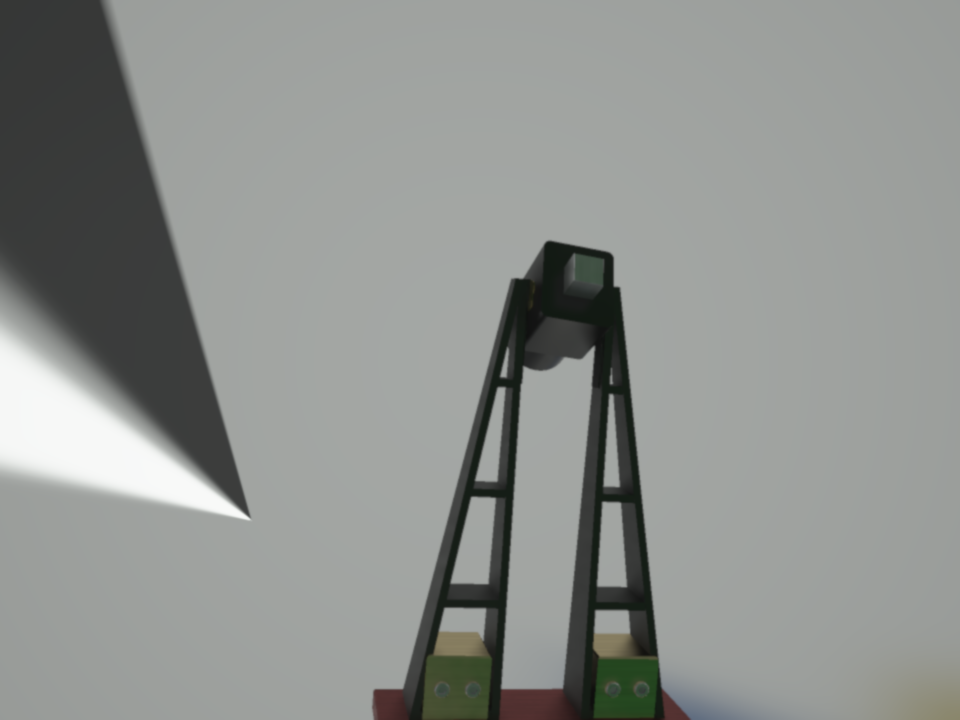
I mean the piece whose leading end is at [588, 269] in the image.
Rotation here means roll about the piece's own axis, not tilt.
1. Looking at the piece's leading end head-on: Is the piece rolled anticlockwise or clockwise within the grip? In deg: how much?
5 degrees clockwise
